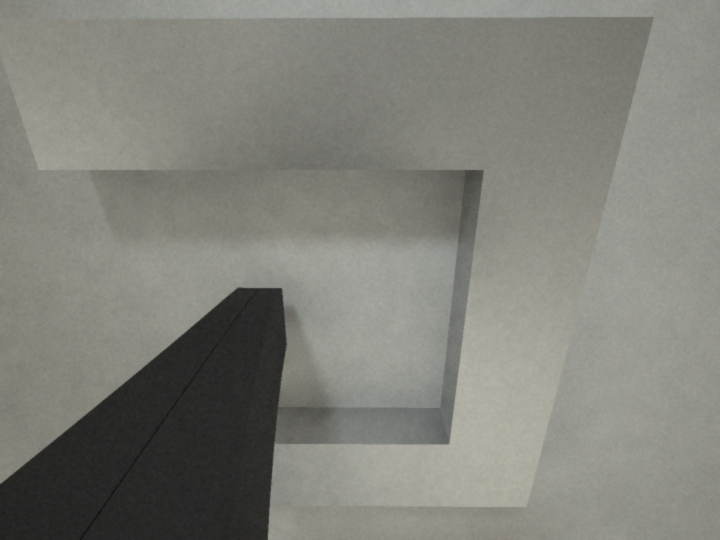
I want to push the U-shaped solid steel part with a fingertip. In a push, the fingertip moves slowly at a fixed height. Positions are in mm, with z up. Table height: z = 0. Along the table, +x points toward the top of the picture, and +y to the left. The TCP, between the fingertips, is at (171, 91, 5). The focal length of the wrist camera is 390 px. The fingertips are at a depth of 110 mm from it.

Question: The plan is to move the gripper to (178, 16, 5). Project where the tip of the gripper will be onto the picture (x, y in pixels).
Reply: (532, 295)

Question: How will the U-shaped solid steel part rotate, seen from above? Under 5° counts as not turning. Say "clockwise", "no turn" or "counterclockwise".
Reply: no turn
